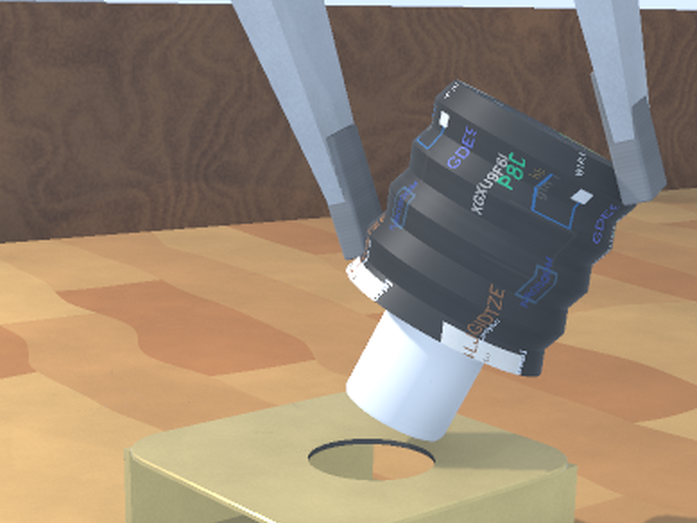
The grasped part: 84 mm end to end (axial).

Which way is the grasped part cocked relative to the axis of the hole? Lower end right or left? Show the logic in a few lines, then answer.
Lower end at [393, 413]
50 mm back along its center line: [482, 248]
If it were straight, that would be at [398, 227]
The difference has a component of 85.1 px right
At about 3.88 px/mm, that's 85.1 / 3.88 = 21.9 mm
Its top leans asin(21.9 / 50) = 26° that way, so its lower end points left
So: left

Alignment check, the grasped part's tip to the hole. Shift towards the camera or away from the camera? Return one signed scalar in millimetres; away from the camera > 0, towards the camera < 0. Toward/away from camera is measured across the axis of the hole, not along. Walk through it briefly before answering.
Lower end at [393, 413], hole at [371, 458]
Gap along the axis ≈ 9.9 mm
Pushed straight in, it lands at [392, 448]
Its miss has a component of 10.9 px away from the camera
Scale that way ≈ 1.22 px/mm
Offset = 10.9 / 1.22 = 8.9 mm
So: -8.9

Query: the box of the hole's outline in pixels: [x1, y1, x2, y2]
[307, 438, 434, 480]

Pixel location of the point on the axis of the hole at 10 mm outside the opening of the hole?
[372, 422]

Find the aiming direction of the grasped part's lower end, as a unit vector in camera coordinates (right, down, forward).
[-0.46, 0.85, 0.24]
